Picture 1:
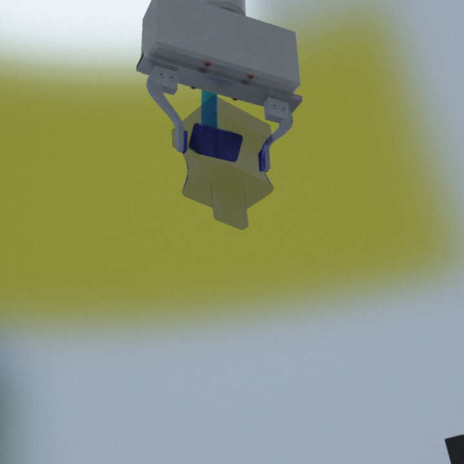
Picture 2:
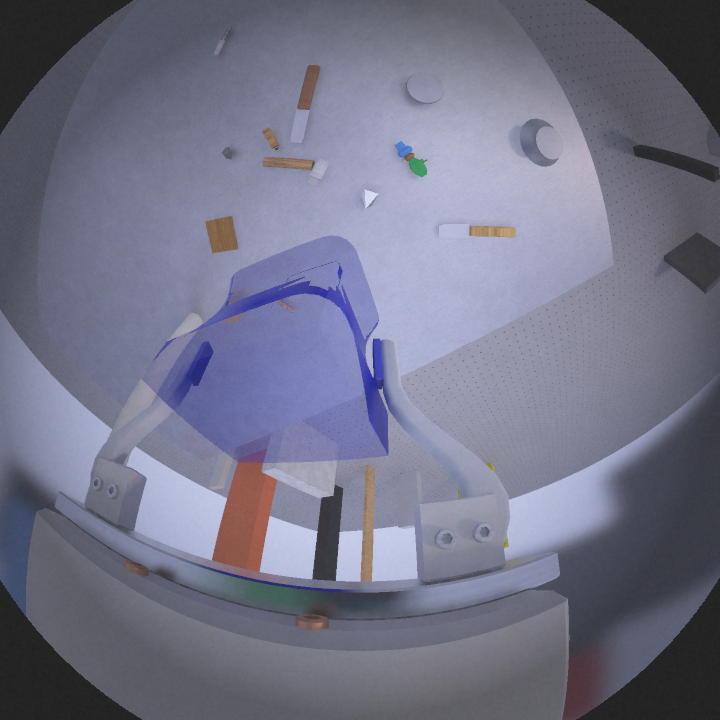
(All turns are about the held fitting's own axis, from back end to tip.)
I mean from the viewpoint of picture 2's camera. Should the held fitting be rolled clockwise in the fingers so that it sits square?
Yes
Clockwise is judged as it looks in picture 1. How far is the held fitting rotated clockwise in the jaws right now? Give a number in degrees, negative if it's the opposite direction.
18
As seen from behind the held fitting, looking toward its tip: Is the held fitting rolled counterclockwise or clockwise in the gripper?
Counterclockwise
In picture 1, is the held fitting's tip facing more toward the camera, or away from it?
Toward
